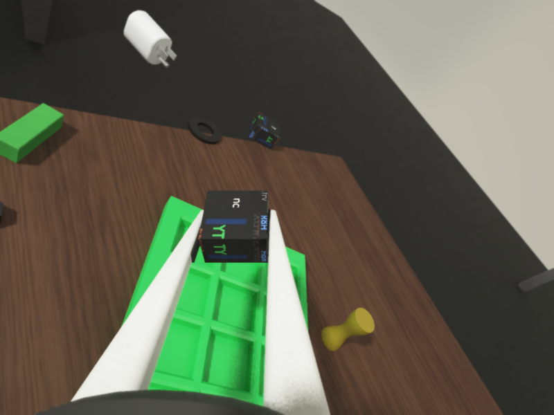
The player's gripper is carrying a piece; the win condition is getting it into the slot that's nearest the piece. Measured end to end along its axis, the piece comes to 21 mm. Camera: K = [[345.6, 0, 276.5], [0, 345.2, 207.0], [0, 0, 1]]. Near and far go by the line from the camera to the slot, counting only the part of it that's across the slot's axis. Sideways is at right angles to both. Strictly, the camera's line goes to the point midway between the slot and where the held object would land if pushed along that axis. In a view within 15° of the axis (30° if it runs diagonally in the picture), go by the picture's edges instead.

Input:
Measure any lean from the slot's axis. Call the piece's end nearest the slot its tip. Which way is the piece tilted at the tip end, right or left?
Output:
Right
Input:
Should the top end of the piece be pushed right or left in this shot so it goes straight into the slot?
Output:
Right.
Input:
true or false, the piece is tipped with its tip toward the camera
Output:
false
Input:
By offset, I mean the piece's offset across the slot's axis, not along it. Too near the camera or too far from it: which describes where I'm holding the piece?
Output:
Too near the camera.
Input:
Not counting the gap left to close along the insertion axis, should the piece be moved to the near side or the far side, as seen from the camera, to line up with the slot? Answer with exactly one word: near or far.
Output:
far
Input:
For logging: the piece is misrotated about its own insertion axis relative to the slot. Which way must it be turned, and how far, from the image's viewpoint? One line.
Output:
clockwise 2 degrees
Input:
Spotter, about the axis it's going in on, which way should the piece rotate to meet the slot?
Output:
Clockwise
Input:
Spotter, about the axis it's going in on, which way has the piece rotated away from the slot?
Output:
Counterclockwise
